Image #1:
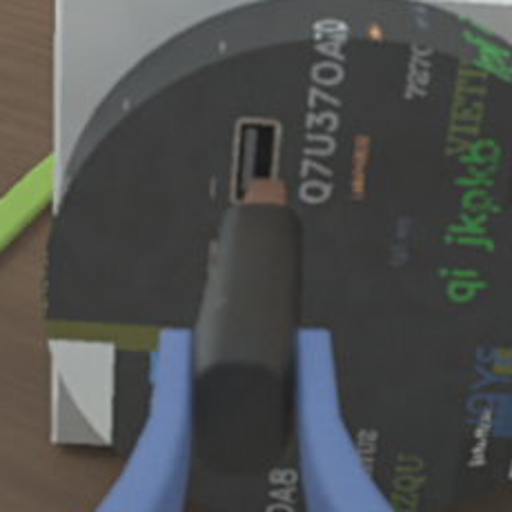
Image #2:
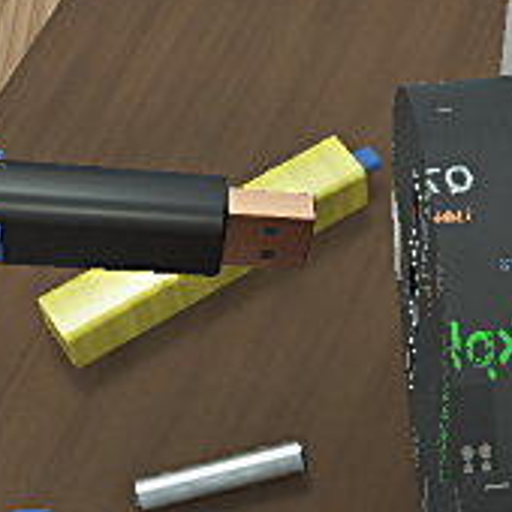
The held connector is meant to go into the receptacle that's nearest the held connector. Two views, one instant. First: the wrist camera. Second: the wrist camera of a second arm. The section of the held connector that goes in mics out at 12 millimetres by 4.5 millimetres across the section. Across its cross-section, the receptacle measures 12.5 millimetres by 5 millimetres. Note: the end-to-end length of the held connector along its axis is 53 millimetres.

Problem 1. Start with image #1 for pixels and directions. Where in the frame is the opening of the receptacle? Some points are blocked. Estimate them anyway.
(255, 163)
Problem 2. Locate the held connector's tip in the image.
(266, 223)
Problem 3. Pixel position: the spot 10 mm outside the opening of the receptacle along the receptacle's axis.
(255, 199)
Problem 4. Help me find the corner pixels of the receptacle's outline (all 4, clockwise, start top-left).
(240, 121), (277, 123), (269, 203), (234, 200)
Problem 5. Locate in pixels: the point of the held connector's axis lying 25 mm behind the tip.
(255, 300)
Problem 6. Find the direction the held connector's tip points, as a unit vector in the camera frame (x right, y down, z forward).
[0.06, -0.30, 0.95]
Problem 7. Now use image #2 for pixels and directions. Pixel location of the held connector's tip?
(309, 232)
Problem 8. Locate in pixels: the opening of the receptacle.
(416, 212)
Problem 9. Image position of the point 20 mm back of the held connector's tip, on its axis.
(164, 223)
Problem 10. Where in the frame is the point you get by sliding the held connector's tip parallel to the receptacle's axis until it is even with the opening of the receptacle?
(417, 222)
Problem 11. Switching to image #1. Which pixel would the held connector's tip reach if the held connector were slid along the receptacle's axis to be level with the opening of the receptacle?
(265, 166)
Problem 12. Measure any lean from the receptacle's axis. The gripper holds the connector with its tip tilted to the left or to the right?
The tip is tilted to the right.
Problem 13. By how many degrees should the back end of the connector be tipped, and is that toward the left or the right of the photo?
3°, toward the right.
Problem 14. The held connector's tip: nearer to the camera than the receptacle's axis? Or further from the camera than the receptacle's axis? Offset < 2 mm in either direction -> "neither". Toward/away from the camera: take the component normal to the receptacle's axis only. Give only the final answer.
neither
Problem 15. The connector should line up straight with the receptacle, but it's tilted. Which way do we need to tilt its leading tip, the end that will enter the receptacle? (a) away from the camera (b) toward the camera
b
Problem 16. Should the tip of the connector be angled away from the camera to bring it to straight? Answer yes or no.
no
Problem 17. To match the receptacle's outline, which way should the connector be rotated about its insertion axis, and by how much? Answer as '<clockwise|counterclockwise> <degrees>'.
clockwise 4
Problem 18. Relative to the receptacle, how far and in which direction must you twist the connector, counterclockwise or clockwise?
Twist it 4° clockwise.
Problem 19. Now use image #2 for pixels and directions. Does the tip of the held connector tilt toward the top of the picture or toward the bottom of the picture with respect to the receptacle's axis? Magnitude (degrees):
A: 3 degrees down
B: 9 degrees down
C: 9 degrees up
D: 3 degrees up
B
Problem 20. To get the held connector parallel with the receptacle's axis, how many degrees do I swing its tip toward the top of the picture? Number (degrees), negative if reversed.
9
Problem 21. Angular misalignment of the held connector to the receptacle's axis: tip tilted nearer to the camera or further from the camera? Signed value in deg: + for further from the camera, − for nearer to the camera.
7
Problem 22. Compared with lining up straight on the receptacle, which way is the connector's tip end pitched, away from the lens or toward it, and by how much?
Away from the lens, 7°
